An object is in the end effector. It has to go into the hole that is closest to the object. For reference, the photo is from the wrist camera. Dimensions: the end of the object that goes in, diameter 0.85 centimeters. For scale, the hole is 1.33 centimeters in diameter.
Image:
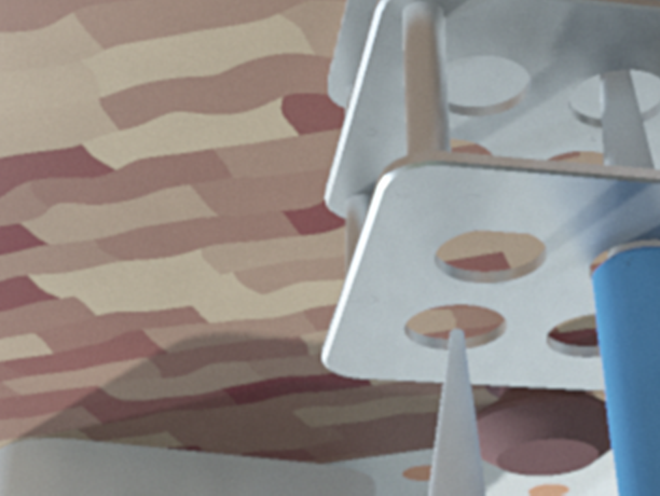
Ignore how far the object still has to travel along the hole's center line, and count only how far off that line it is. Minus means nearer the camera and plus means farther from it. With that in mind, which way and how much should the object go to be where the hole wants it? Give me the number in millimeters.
+5.9 mm
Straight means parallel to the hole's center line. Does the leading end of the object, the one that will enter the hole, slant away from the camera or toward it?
away
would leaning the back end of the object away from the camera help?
yes
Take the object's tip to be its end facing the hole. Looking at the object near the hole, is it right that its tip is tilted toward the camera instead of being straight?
No
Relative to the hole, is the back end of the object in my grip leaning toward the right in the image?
No
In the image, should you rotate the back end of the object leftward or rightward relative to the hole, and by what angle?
Rightward, 2°
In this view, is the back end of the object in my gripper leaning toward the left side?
Yes
